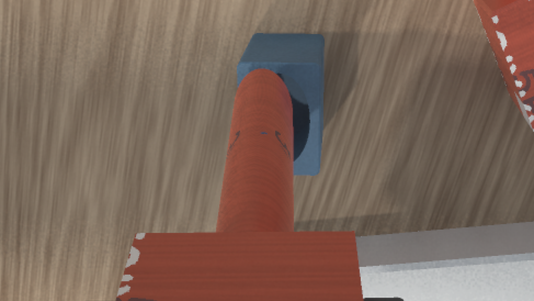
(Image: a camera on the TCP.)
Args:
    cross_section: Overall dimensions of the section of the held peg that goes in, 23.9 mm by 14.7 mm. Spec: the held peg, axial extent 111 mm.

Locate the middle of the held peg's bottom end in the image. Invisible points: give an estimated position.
[263, 113]

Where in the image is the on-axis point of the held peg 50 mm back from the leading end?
[256, 223]

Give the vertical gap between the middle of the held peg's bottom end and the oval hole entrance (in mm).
6.9 mm

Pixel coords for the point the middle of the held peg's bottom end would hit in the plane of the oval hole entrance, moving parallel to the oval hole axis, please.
[266, 104]

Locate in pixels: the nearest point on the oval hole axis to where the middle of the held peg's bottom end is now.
[277, 129]

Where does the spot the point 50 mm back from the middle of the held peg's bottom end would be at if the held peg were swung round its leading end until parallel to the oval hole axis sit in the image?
[238, 193]

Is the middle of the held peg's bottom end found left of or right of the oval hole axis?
left

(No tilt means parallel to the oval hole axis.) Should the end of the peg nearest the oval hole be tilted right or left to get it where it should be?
right

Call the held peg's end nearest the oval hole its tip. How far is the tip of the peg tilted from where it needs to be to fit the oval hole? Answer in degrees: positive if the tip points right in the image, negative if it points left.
-6°

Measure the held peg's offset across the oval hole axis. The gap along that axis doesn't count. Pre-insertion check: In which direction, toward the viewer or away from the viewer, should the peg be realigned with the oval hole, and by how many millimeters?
Away from the viewer, 3.2 mm

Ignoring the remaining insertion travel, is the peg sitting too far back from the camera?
No.

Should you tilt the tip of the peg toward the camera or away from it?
away

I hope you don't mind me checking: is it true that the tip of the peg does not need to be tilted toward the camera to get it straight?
Yes
